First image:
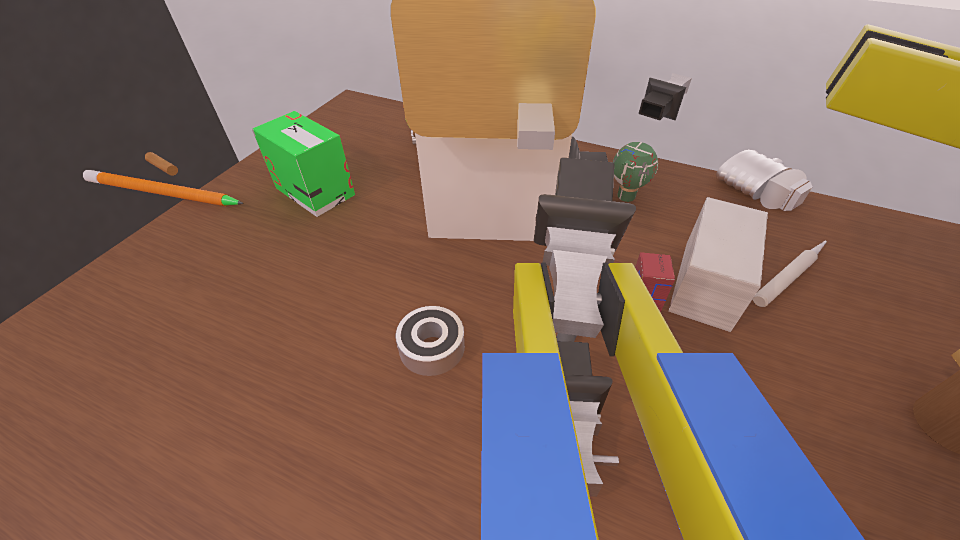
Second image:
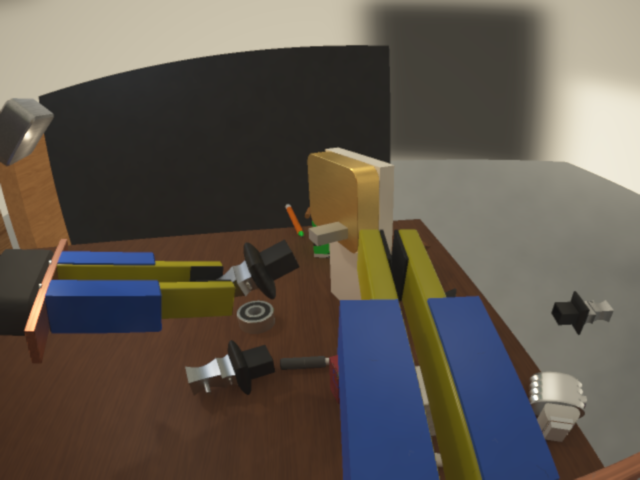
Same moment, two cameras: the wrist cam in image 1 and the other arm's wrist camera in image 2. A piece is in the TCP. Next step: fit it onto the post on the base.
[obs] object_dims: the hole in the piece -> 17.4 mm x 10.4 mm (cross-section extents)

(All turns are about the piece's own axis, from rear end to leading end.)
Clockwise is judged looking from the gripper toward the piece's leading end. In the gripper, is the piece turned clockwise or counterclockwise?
counterclockwise

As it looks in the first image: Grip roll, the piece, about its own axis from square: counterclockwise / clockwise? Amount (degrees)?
2° counterclockwise
